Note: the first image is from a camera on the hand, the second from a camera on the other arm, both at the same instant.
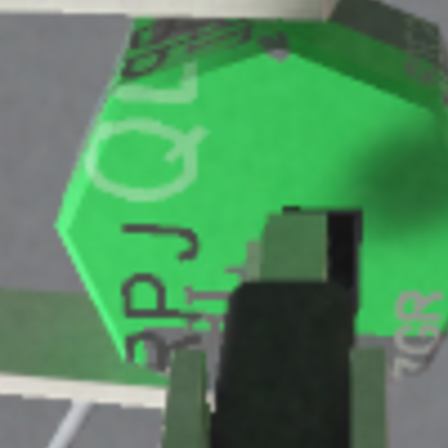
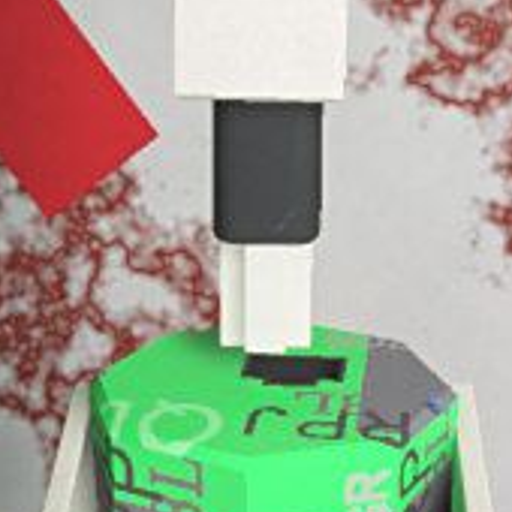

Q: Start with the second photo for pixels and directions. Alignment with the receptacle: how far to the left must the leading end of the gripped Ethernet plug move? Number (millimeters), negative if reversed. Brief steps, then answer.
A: Leading end at [267, 338], receptacle at [294, 367]
Gap along the axis ≈ 5.0 mm
Pushed straight in, it lands at [267, 373]
Its miss has a component of 26.7 px to the left
Scale that way ≈ 7.37 px/mm
Offset = 26.7 / 7.37 = 3.6 mm
=> -3.6

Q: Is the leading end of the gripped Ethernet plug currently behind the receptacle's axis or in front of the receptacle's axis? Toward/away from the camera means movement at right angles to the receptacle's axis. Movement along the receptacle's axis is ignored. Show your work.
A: The second photo: leading end at [267, 338], receptacle at [294, 367]
The first photo: leading end at [298, 258], receptacle at [321, 262]
Let g be the gap along the axis, d the offset away from the second photo's camera, and s the offset to the right in the second photo
s ≈ -3.6 mm
In the second photo it looks 3.9 mm out along the axis: 0.93 g + 0.37 d = 3.9
In the first photo it looks -2.5 mm across the axis (right is positive): 0.99 d + 0.14 s = -2.5
Solving: g = 5.0 mm, d = -2.0 mm
=> in front

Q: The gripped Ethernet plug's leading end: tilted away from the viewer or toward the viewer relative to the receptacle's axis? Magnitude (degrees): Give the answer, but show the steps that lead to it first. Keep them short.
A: If it were straight, the gripped Ethernet plug would be seen about 69° from end-on
It's seen about 69° from end-on
Its tail end leans 69 - 69 = 0°
=> 0°
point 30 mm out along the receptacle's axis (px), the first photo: [311, 414]
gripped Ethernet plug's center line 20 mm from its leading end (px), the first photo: [290, 359]
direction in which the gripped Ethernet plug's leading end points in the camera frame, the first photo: [0.00, -0.47, 0.88]
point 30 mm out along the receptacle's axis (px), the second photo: [294, 152]
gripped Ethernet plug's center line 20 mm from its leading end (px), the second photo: [268, 194]
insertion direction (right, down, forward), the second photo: [-0.01, 0.96, 0.30]
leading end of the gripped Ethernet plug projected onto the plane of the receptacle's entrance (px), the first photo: [300, 235]
